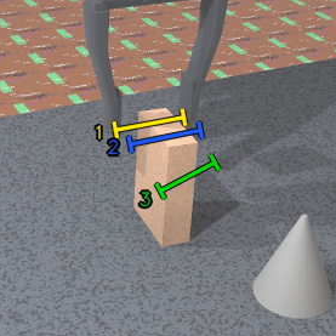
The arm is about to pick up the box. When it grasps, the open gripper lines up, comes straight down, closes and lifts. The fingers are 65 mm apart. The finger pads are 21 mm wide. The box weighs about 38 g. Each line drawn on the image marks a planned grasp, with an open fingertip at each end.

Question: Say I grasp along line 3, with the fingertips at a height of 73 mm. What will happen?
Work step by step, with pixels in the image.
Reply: Open fingertips: (160, 191) and (214, 162)
Way in: clear.
The fingers overlap it by 22 mm from their tips.
They only catch its edge, so the first finger pushes it aside.
Answer: A finger catches its edge, and pushes it aside.
